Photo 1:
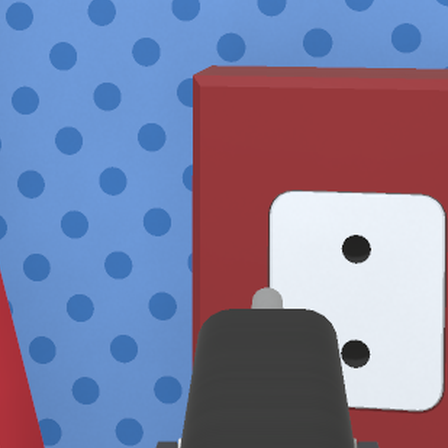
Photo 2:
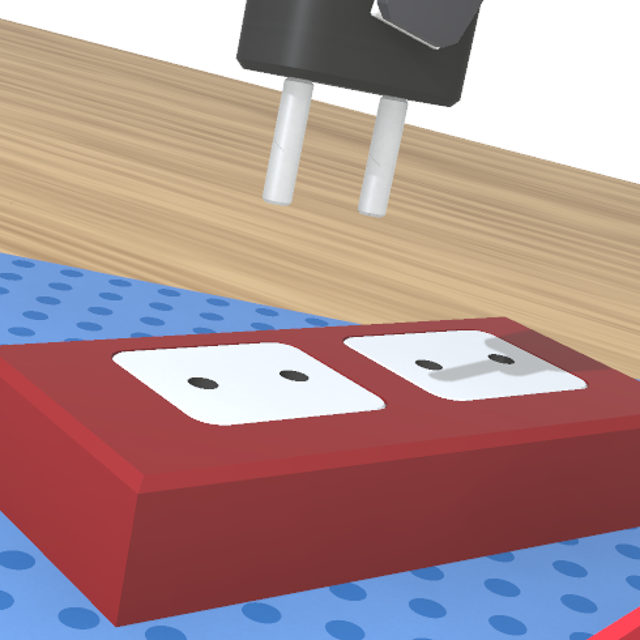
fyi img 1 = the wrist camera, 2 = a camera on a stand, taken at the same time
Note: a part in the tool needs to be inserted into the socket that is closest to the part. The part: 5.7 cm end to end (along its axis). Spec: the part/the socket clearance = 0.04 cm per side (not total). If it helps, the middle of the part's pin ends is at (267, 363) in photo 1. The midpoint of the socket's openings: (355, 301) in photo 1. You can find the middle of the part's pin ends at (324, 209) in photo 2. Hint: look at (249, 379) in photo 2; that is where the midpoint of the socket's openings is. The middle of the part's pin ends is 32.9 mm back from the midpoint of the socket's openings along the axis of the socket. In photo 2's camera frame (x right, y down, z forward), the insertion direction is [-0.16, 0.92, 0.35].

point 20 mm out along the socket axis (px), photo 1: (354, 345)
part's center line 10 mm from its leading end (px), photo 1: (267, 400)
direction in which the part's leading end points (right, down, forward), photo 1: [0.00, -0.13, 0.99]
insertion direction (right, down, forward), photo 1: [0.11, -0.04, 0.99]
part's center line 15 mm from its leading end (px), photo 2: (344, 110)
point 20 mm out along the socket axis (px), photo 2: (271, 265)
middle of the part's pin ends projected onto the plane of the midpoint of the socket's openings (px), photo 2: (284, 409)
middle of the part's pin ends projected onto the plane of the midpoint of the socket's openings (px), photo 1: (287, 288)
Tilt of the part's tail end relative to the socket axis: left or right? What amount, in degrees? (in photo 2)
0 deg
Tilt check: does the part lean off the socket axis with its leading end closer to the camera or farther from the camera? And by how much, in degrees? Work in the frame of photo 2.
8 deg closer
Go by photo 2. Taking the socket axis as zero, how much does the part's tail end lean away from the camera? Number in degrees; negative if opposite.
8
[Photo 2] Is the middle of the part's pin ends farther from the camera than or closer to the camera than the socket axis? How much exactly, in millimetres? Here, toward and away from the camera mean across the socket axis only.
10.6 mm closer
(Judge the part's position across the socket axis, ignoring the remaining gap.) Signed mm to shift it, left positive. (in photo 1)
-12.5 mm
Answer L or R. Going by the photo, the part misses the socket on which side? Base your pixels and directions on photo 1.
L
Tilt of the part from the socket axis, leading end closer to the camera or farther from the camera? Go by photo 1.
closer
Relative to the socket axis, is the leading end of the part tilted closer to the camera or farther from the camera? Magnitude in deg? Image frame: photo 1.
4 deg closer
